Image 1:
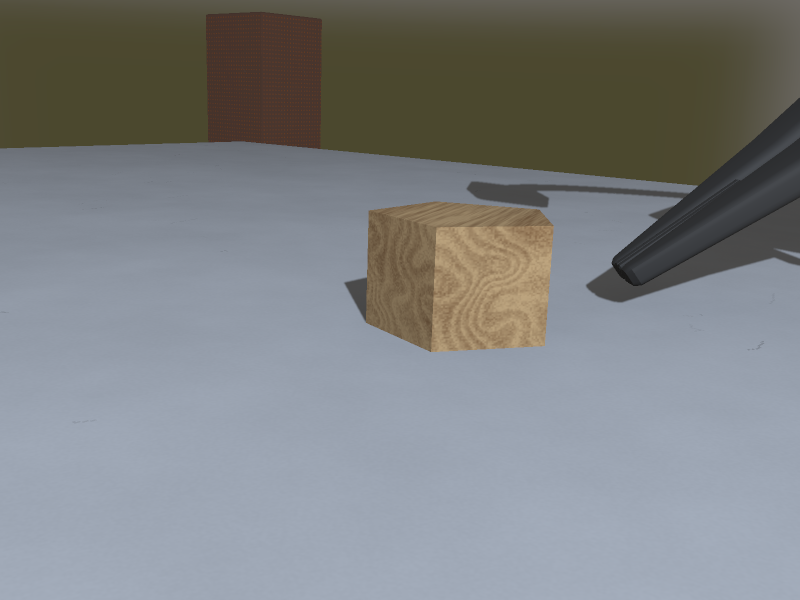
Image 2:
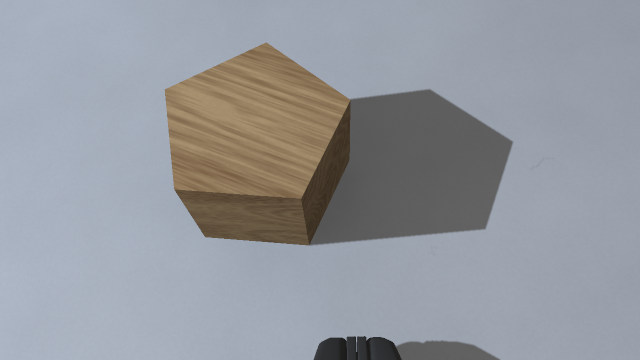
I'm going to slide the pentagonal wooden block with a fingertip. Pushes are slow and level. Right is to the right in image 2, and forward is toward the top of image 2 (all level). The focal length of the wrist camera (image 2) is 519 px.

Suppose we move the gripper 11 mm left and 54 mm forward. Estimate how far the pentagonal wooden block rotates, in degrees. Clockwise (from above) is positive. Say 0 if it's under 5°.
-27
